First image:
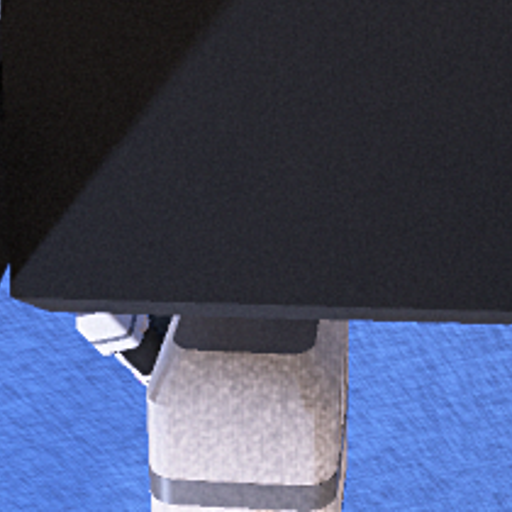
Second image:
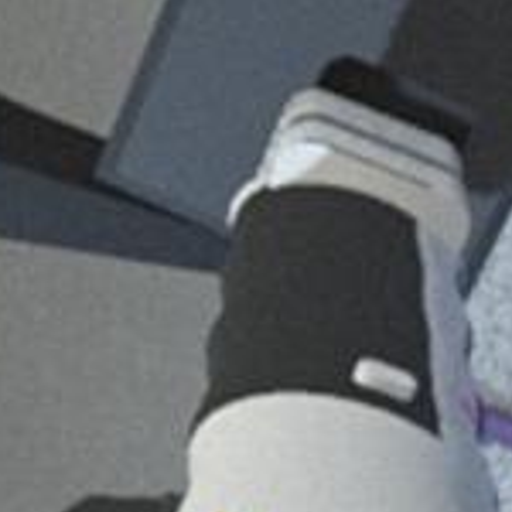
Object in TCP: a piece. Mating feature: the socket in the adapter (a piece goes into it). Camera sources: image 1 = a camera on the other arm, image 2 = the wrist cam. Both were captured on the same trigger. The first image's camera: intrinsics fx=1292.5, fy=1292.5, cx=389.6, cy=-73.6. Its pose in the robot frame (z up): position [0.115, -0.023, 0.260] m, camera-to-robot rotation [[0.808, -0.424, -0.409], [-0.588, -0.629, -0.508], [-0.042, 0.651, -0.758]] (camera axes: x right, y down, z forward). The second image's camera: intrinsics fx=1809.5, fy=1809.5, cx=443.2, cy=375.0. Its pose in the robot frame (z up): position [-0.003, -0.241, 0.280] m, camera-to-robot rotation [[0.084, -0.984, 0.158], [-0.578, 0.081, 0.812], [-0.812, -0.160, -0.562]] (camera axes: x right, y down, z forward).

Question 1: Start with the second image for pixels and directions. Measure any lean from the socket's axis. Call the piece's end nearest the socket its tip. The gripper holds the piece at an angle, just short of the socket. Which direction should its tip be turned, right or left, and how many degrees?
Right, 6 degrees

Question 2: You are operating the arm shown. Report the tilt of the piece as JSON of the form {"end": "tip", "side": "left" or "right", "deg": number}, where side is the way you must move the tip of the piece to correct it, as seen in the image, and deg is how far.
{"end": "tip", "side": "right", "deg": 6}
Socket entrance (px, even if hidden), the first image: x=258, y=194
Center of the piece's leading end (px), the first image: x=251, y=311
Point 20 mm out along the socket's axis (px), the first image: x=258, y=394
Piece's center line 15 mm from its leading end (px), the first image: x=253, y=449
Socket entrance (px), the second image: x=376, y=159
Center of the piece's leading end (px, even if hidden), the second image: x=348, y=183
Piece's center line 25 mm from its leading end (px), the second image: x=347, y=276
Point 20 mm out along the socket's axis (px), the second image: x=358, y=215
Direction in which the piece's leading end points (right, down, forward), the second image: [-0.05, -0.40, 0.91]
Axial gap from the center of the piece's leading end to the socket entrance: 0.011 m
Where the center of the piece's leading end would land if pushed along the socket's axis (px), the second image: x=358, y=155
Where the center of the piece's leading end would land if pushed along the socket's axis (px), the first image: x=251, y=201
